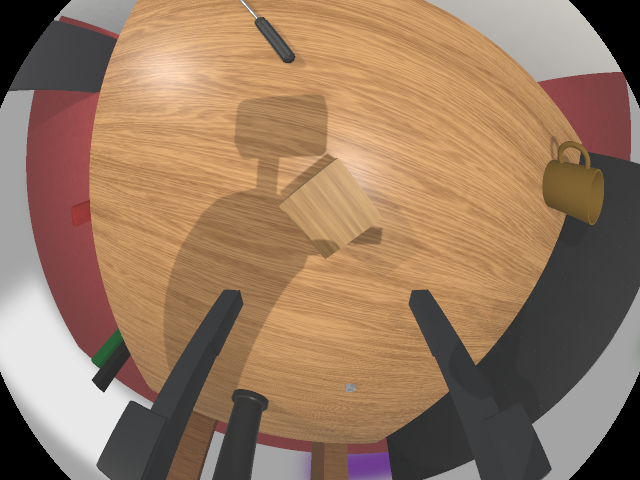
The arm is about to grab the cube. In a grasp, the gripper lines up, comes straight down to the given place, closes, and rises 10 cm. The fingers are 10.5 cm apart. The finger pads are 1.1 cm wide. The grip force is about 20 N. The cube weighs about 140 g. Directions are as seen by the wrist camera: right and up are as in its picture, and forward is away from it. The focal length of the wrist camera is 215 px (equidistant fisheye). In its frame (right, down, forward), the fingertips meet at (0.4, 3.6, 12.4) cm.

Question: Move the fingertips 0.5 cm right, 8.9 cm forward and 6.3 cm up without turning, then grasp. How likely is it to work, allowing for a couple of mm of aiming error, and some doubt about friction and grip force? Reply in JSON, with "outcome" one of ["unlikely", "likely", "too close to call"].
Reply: {"outcome": "too close to call"}

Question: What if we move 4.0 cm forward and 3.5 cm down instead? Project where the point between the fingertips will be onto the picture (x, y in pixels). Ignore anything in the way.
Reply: (324, 327)

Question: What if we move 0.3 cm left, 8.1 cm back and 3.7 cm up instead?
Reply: (320, 235)

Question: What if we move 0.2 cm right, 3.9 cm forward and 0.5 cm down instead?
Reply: (327, 292)

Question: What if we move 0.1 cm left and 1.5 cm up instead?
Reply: (324, 275)

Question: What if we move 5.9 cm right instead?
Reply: (417, 296)

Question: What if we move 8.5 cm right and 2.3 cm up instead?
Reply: (452, 259)

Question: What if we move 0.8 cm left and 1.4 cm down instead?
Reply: (312, 322)

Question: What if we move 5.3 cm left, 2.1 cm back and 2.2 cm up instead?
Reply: (223, 267)
